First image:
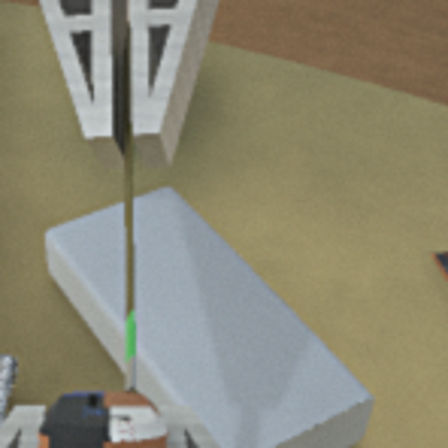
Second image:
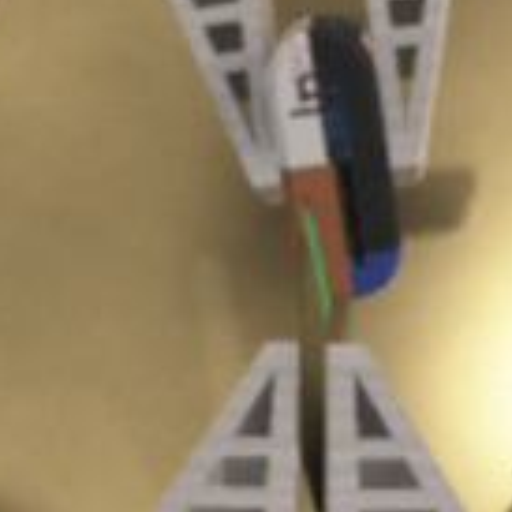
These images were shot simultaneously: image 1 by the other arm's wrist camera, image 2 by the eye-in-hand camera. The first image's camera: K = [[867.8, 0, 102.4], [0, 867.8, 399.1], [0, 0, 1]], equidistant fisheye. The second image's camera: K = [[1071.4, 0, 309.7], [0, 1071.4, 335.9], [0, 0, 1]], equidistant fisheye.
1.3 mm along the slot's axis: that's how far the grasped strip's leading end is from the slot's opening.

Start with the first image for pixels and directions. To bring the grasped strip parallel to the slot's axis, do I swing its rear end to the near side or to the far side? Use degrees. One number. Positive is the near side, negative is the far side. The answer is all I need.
9
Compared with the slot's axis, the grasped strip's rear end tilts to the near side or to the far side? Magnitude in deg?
9 degrees to the far side
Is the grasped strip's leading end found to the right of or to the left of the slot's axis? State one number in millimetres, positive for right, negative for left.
5.1
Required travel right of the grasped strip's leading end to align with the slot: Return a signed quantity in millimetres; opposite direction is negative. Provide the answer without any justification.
-5.1
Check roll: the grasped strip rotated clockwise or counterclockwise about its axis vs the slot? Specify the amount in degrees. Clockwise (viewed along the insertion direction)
2 degrees counterclockwise
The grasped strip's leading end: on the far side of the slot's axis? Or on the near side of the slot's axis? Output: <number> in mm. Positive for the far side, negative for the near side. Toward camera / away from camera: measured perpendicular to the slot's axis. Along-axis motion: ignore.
2.3
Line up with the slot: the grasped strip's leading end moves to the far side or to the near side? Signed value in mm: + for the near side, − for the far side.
2.3
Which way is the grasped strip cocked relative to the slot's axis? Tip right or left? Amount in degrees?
0 degrees
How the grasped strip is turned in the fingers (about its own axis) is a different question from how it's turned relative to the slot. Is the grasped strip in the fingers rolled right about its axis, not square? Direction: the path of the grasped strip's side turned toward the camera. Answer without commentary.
Yes
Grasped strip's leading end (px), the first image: (130, 389)
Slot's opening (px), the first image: (93, 400)
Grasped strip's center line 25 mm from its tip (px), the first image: (128, 214)
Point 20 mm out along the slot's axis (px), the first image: (93, 253)
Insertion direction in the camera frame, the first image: [0.00, 0.99, 0.12]
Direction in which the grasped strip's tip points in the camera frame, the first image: [0.00, 1.00, -0.05]
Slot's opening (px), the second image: (351, 216)
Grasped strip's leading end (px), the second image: (316, 239)
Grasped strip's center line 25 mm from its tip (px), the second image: (315, 340)
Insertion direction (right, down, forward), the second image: [0.04, -0.40, 0.91]
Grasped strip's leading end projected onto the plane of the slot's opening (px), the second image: (317, 236)
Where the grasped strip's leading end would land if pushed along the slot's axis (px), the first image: (130, 398)
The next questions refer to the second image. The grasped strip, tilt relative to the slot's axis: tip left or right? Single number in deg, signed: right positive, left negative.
-2
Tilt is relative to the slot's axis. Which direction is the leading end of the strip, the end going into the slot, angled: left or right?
left
